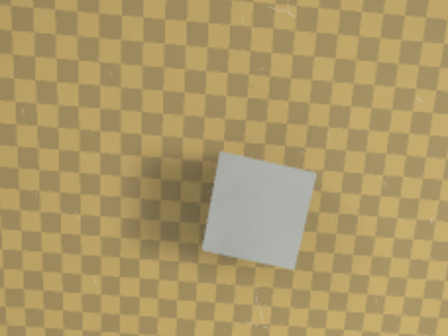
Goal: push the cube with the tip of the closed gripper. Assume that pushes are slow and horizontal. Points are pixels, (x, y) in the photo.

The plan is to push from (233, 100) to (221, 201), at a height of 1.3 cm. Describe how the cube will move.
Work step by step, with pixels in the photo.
In the photo, it goes mostly down.
The center of mass is at (257, 210).
The push's line passes left of the center of mass.
Pushing down, left of the center of mass, turns it counterclockwise.
Answer: It slides, and turns counterclockwise by about 35° (seen from above).
